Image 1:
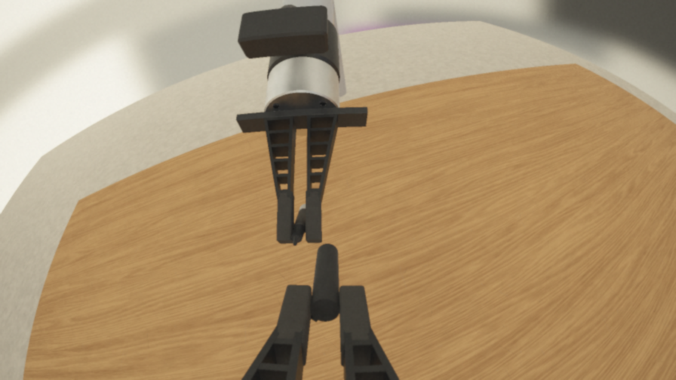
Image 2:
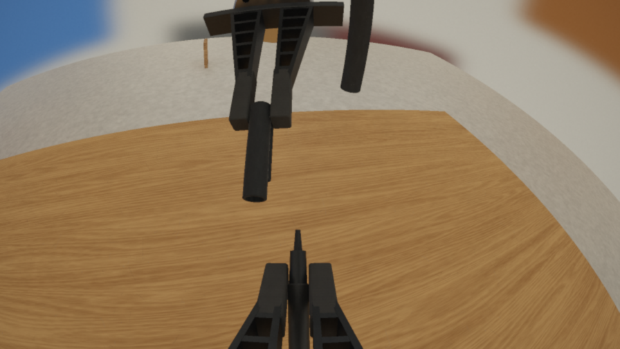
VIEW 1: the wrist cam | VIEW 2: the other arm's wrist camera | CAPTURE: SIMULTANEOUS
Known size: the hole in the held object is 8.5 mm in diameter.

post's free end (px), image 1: [294, 244]
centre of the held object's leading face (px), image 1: [327, 252]
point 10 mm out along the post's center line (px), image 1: [292, 251]
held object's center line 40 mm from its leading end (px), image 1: [325, 297]
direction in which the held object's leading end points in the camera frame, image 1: [-0.01, -0.26, 0.96]
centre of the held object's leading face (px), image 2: [254, 199]
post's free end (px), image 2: [297, 229]
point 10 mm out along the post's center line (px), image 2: [297, 207]
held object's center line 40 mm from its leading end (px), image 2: [260, 121]
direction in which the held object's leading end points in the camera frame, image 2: [0.01, 0.94, -0.35]
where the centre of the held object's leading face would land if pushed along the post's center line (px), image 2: [253, 229]
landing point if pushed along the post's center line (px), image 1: [328, 242]

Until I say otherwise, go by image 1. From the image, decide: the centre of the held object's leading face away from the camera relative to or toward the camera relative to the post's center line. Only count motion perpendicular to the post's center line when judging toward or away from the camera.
toward

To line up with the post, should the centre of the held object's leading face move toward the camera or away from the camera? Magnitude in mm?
away, 5 mm
